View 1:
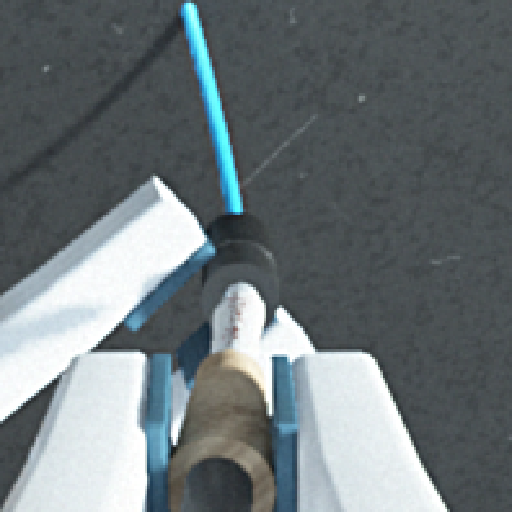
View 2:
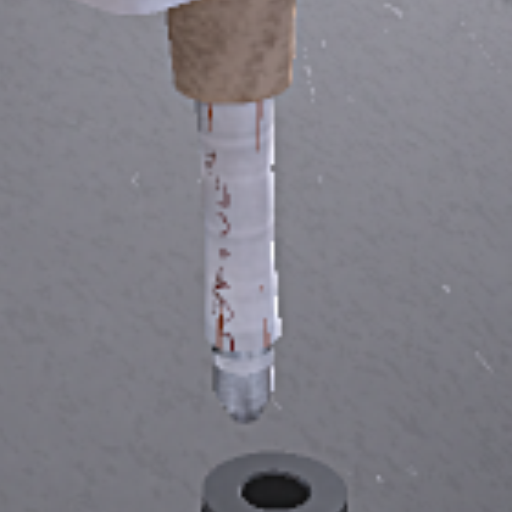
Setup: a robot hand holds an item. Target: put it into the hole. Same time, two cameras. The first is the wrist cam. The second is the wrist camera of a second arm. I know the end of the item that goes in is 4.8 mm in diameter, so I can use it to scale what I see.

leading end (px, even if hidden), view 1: (241, 292)
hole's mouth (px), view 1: (240, 300)
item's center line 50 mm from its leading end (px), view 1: (222, 462)
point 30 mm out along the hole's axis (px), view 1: (244, 390)
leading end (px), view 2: (245, 415)
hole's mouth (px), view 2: (275, 490)
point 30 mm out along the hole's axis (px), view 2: (282, 149)
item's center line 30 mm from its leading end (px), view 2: (233, 77)
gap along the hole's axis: 5.5 mm
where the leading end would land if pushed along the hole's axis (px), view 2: (244, 473)
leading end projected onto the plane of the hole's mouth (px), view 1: (240, 278)
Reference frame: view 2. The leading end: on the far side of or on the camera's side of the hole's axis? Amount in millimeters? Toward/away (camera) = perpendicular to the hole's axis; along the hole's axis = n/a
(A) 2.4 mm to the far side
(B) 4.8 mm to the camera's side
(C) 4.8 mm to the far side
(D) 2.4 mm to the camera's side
A
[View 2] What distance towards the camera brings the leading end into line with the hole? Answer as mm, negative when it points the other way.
2.4
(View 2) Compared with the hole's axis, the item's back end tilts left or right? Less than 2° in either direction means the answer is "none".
left
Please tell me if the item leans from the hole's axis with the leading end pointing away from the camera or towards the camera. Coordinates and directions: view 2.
away
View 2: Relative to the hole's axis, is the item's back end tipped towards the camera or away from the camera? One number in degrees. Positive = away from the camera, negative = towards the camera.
-3
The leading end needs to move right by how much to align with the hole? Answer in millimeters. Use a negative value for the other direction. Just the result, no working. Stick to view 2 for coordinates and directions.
2.5
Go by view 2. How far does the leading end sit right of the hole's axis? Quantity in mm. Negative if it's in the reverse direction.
-2.5
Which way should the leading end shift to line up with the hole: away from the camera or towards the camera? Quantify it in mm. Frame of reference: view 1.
away, 3.5 mm
